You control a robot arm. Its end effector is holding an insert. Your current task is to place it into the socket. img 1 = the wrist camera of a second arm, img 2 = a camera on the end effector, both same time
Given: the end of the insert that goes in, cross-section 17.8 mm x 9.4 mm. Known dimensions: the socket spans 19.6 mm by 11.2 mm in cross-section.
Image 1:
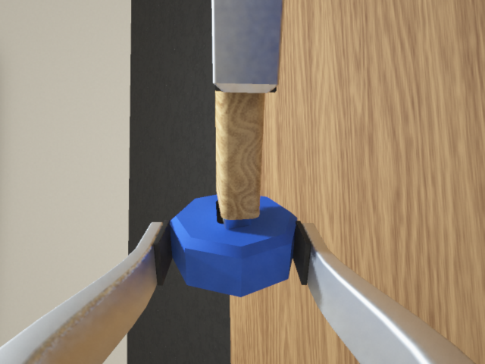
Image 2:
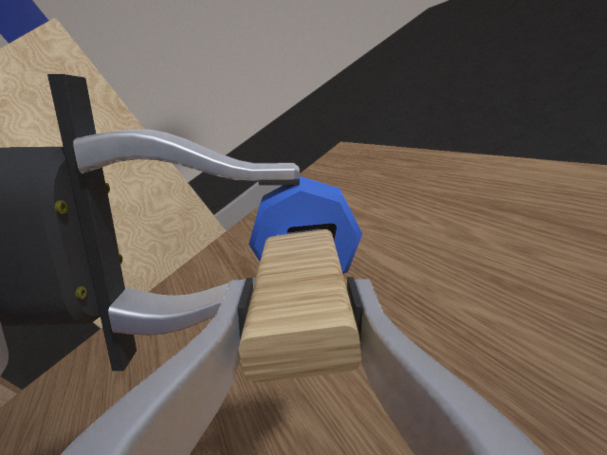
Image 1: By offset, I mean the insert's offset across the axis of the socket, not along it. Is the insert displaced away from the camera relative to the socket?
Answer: No

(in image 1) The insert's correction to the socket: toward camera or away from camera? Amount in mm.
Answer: Away from camera, 5.1 mm.

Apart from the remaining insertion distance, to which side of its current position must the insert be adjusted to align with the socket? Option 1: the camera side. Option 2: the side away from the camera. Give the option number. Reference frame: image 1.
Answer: 2

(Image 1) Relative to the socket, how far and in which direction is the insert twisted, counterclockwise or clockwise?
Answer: It's twisted 2° counterclockwise.

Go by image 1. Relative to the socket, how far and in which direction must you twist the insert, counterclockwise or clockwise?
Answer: Twist it 2° clockwise.

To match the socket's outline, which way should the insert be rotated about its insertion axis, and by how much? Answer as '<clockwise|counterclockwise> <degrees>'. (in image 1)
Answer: clockwise 2

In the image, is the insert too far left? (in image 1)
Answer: No

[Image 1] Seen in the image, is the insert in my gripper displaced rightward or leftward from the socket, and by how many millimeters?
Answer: Rightward, 1.5 mm
